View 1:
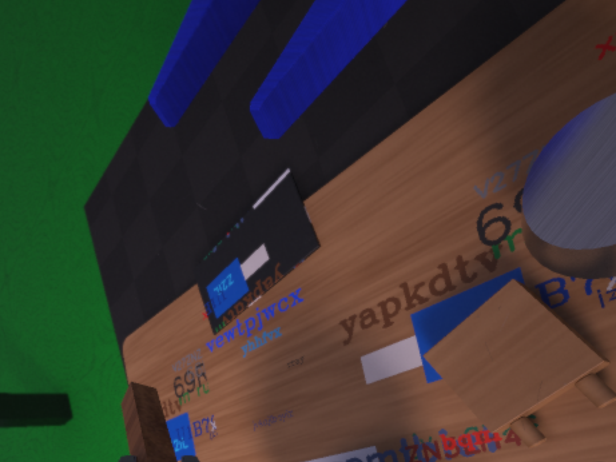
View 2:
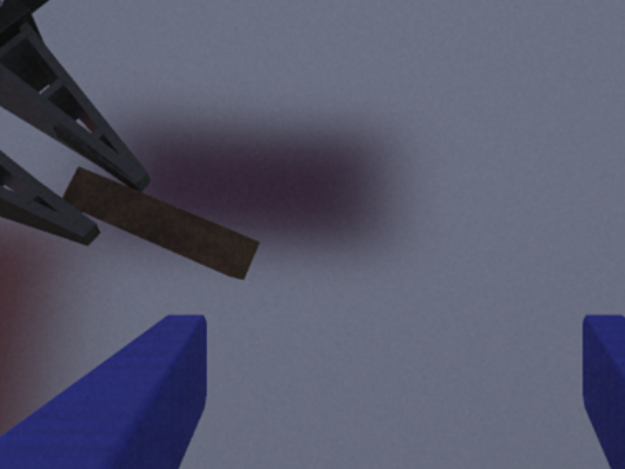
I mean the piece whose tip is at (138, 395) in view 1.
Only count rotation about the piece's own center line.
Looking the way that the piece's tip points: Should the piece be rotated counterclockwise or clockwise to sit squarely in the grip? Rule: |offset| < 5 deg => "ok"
Counterclockwise
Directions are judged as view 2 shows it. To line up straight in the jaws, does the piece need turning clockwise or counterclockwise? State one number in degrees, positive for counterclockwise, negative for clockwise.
-23
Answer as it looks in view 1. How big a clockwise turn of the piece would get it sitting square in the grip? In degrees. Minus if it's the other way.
-23
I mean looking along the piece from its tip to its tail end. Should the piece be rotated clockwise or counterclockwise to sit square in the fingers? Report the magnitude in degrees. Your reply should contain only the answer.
23 deg clockwise
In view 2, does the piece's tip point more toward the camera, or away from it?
Toward
